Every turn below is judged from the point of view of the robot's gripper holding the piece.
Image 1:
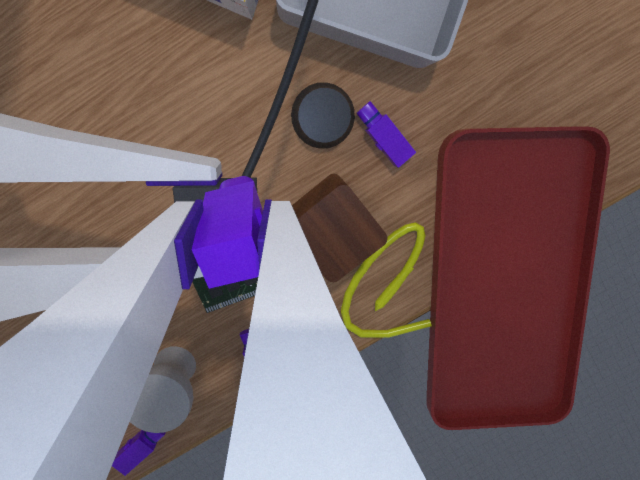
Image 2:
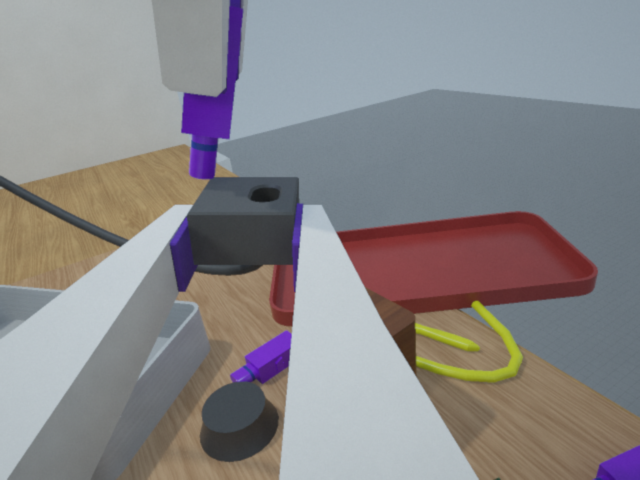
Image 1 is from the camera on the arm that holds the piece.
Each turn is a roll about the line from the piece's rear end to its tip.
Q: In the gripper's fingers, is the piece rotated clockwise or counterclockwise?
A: Counterclockwise
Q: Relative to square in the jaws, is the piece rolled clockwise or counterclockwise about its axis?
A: Counterclockwise
